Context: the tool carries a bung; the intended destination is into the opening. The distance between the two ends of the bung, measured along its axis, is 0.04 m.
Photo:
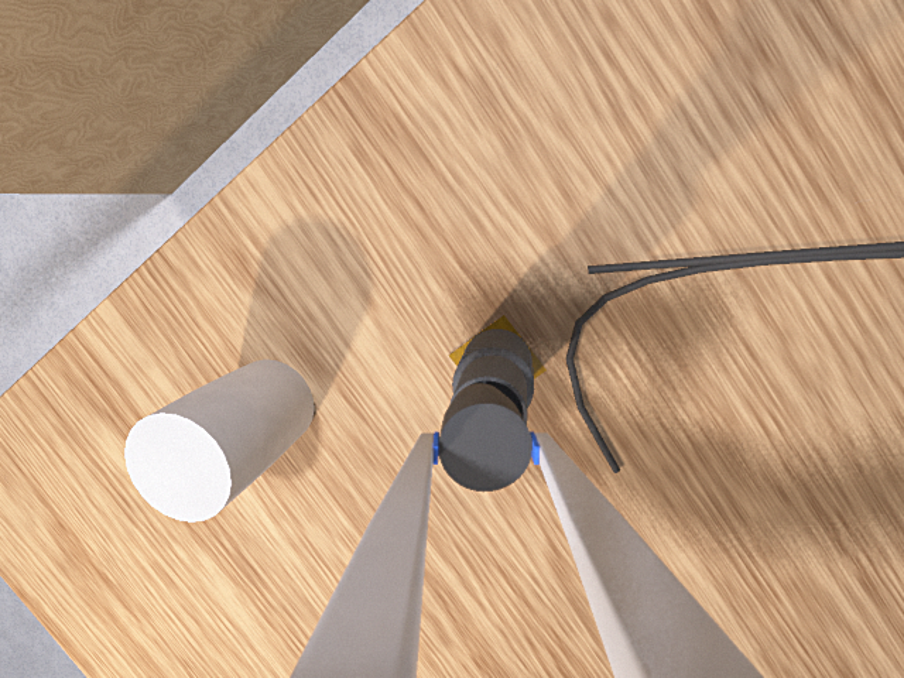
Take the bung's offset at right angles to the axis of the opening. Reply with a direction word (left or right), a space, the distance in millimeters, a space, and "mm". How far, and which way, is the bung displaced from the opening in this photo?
left 3.9 mm

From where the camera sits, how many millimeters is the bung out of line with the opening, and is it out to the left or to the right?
3.9 mm, to the left

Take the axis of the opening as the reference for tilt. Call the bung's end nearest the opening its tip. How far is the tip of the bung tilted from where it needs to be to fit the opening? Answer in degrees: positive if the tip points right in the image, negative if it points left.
-7°

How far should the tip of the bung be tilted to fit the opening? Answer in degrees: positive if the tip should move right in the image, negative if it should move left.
+7°

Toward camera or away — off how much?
4.1 mm toward the camera.

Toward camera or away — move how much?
4.1 mm away from the camera.

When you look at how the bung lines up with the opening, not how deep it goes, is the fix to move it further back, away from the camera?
Yes
